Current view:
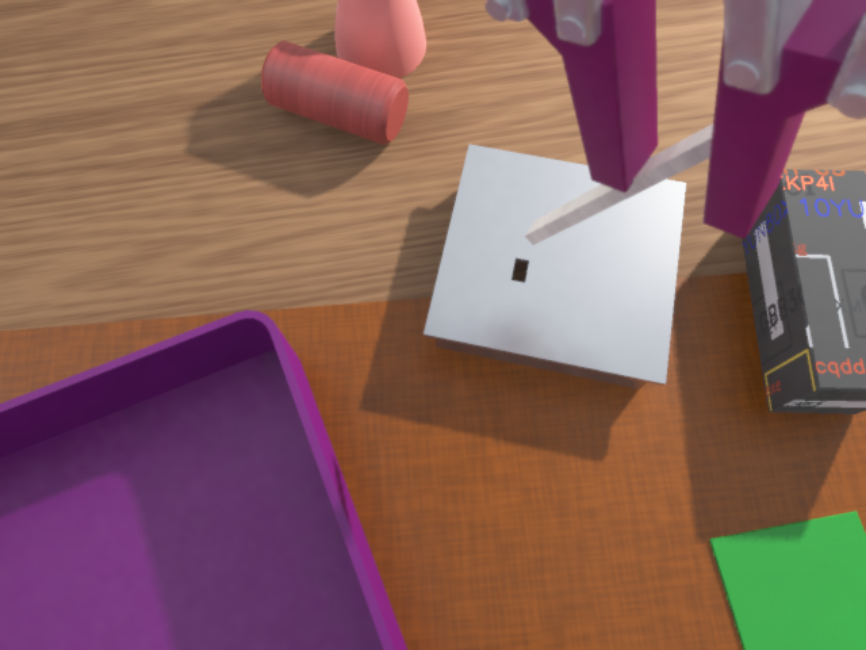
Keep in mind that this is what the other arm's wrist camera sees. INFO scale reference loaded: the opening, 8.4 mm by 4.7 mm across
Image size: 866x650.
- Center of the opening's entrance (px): (520, 270)
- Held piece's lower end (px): (534, 232)
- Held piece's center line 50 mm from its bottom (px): (683, 155)
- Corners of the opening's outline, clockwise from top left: (515, 257), (529, 260), (525, 282), (511, 280)
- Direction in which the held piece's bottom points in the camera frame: [-0.51, 0.21, 0.84]
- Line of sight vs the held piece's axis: 45°
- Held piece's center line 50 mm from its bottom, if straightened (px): (567, 115)
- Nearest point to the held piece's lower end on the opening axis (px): (535, 215)
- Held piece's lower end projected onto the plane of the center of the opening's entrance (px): (519, 285)
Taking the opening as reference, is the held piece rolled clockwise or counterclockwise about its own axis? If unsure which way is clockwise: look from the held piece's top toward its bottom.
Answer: Clockwise
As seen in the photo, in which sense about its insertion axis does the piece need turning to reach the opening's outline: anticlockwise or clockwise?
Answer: anticlockwise
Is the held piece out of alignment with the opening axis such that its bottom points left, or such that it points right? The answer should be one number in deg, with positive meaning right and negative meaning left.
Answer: -31
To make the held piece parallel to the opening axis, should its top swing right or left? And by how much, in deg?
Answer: Left, 31°
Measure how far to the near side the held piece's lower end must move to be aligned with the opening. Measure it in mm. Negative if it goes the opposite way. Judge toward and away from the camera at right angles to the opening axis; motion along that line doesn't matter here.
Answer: -5.4
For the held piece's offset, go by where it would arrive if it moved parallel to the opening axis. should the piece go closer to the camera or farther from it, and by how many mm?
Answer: farther from the camera, 5.4 mm
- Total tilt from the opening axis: 32°
